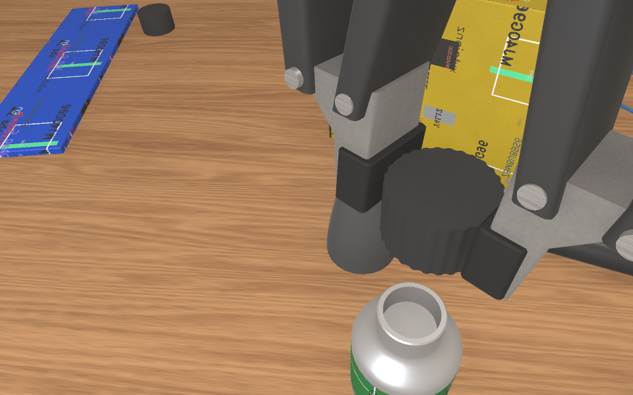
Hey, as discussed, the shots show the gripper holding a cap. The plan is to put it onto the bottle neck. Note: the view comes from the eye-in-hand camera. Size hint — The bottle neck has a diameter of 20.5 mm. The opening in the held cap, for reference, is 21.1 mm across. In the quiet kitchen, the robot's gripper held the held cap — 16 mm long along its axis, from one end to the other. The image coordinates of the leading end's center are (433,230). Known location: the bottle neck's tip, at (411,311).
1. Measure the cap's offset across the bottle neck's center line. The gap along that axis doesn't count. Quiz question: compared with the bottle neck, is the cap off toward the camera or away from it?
Away from it
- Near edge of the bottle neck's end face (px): (405,341)
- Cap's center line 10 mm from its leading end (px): (439,203)
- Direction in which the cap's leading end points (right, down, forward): [0.06, 0.69, 0.72]
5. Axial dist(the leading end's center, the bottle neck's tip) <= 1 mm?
No
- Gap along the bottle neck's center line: 31.8 mm
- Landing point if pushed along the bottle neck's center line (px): (418,297)
